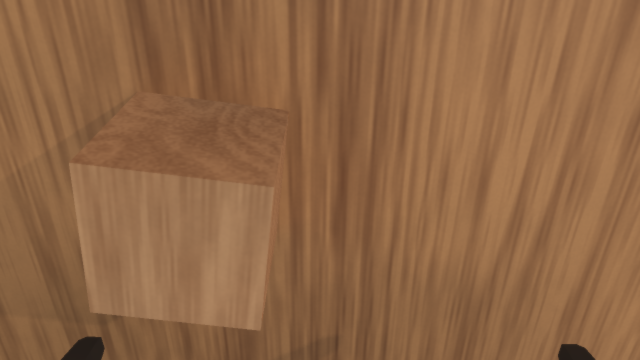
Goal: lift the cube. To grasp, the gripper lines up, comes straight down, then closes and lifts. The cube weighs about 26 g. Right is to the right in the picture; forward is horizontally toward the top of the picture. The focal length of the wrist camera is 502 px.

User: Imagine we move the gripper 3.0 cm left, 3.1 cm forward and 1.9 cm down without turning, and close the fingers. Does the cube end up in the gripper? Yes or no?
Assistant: Yes
